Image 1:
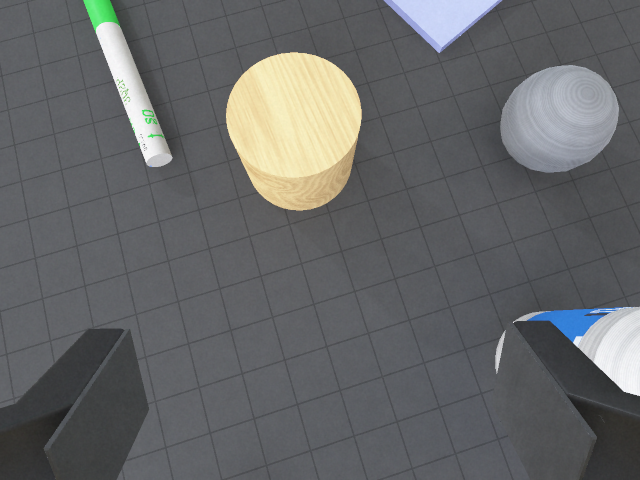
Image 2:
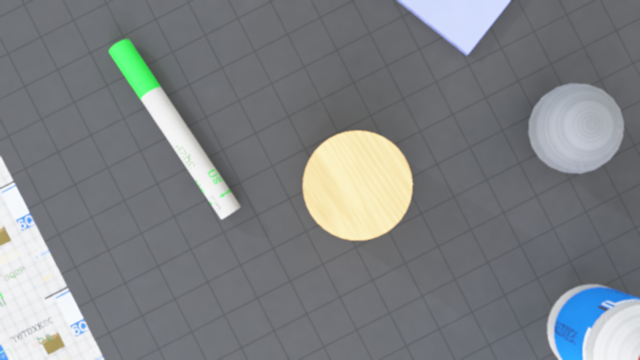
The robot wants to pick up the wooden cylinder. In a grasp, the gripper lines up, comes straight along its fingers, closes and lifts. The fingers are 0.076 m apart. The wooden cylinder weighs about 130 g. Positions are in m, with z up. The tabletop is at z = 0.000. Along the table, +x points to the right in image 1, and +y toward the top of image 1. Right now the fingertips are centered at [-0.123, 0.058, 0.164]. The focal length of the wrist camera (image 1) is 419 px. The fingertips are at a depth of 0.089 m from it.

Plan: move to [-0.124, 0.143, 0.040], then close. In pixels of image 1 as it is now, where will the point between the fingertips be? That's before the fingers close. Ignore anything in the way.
[316, 179]

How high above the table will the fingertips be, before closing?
0.040 m

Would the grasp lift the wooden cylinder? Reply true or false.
false
